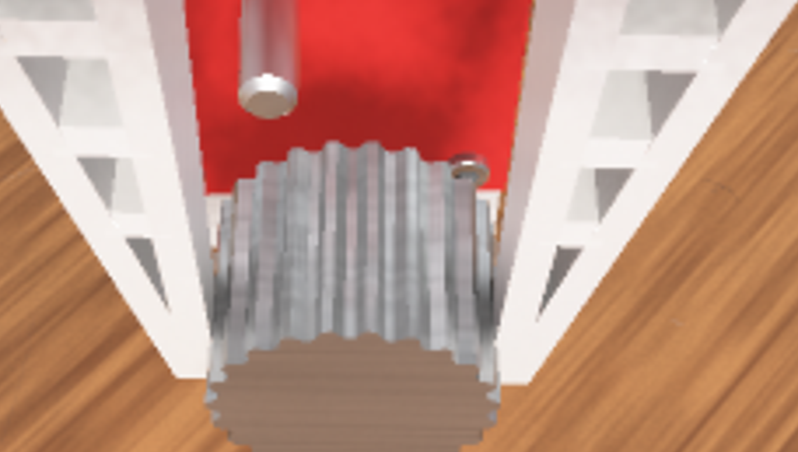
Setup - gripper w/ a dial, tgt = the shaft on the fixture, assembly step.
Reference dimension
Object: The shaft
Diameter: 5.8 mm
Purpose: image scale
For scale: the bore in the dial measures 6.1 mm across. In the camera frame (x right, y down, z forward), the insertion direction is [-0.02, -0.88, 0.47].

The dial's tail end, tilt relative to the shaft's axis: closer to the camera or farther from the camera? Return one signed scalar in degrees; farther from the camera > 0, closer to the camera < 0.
1
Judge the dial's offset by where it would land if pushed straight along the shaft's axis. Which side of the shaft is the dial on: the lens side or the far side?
the far side
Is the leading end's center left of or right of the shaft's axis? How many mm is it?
right, 8 mm
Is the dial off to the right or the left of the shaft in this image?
The right
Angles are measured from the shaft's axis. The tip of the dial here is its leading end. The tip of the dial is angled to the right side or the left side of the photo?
It is angled to the right side.
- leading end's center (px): (356, 231)
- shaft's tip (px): (268, 104)
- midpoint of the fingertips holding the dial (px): (352, 361)
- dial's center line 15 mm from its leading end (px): (353, 370)
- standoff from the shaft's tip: 13 mm
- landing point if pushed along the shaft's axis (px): (354, 123)
